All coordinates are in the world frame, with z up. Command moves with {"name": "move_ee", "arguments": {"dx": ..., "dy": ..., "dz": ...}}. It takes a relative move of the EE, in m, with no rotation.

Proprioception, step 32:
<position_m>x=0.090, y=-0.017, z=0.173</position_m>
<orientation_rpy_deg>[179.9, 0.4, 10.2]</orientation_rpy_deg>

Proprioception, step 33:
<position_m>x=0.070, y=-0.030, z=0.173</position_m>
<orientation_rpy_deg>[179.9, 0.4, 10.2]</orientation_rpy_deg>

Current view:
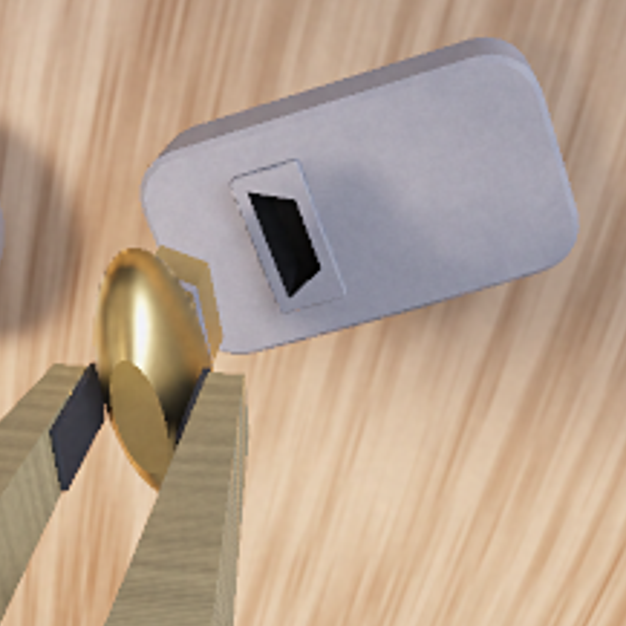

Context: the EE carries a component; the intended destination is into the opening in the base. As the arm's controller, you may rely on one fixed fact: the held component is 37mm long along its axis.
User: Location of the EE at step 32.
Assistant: x=0.090, y=-0.017, z=0.173
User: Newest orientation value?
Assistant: [179.9, 0.4, 10.2]
